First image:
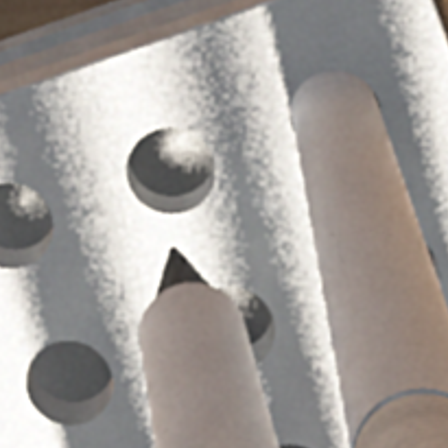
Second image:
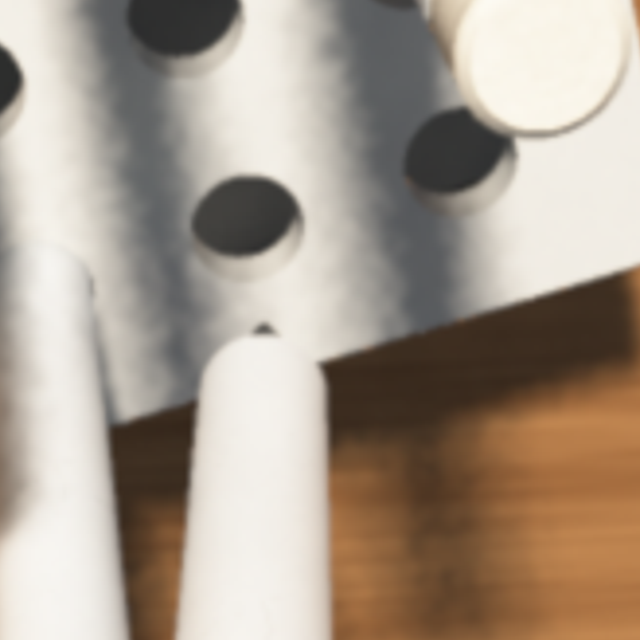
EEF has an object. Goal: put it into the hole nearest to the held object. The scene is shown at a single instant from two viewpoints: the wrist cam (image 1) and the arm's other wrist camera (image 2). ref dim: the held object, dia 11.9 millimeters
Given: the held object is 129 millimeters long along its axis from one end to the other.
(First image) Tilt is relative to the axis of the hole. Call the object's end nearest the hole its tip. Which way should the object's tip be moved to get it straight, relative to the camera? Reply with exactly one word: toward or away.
away
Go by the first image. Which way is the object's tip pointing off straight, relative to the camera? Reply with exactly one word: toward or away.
toward
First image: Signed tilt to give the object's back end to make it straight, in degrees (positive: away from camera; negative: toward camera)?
-4°
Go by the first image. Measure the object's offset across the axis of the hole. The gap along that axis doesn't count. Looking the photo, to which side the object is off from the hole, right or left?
Right
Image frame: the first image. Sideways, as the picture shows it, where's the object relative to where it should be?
Too far right
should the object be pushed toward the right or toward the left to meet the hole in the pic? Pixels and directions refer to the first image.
toward the left
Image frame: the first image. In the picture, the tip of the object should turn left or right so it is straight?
right
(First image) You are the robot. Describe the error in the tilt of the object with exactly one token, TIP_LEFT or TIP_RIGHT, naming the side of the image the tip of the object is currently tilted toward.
TIP_LEFT
